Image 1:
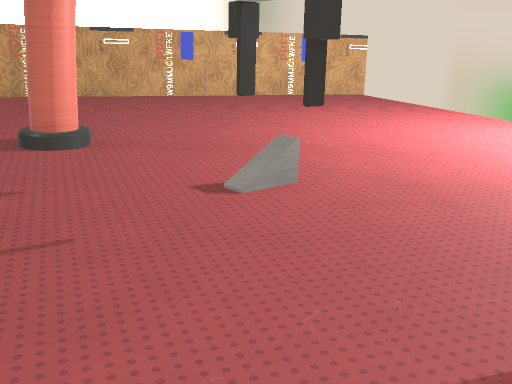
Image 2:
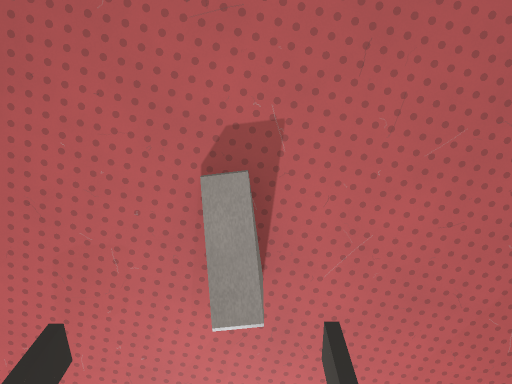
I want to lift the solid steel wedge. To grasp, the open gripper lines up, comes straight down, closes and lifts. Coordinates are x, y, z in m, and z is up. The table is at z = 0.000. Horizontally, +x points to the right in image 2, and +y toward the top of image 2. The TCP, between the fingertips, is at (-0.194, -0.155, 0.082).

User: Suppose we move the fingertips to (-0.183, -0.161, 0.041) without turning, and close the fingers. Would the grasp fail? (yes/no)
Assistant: yes
